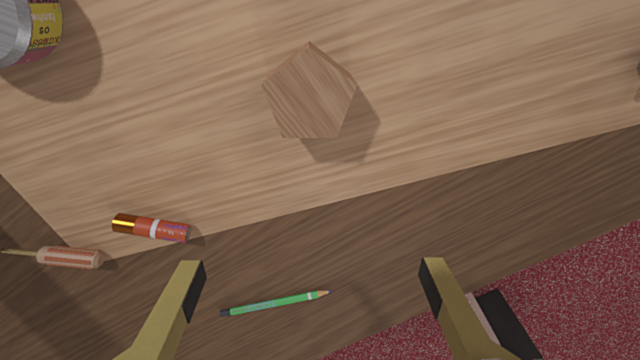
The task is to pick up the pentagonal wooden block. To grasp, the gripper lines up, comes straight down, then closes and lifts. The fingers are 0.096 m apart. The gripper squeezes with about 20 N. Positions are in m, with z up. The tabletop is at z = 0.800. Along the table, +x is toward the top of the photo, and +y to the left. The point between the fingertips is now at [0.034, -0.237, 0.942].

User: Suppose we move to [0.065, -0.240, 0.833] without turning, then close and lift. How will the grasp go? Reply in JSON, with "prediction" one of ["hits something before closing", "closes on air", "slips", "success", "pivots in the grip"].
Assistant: {"prediction": "success"}

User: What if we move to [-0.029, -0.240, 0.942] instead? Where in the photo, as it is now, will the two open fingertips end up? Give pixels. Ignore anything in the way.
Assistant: [232, 351] and [406, 348]

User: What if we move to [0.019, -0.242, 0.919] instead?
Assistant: [232, 257] and [410, 254]

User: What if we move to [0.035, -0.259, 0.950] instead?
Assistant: [252, 282] and [476, 279]

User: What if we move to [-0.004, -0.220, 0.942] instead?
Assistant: [186, 324] and [374, 321]

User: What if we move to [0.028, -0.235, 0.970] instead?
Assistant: [181, 337] and [434, 332]

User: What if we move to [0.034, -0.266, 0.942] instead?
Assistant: [269, 268] and [482, 265]

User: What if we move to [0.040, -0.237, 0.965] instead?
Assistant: [183, 306] and [440, 302]

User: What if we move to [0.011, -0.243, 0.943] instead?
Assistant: [226, 305] and [424, 302]
